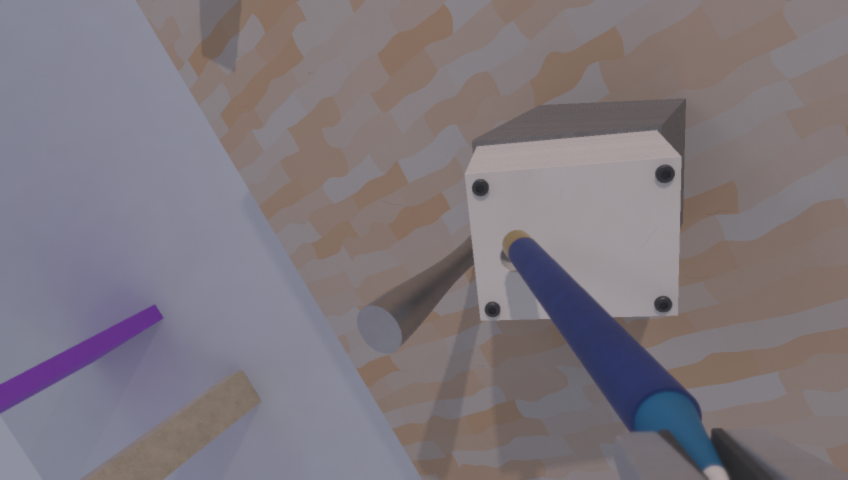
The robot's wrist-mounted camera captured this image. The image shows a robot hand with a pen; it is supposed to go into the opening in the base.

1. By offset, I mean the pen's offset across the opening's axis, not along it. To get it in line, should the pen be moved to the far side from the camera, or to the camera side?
To the far side from the camera, 11.4 mm.
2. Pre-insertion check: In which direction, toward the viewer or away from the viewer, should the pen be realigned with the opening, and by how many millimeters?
Away from the viewer, 11.4 mm
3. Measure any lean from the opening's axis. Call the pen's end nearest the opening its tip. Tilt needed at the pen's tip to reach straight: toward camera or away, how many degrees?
Toward, 11°
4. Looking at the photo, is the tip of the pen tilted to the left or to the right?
To the left.
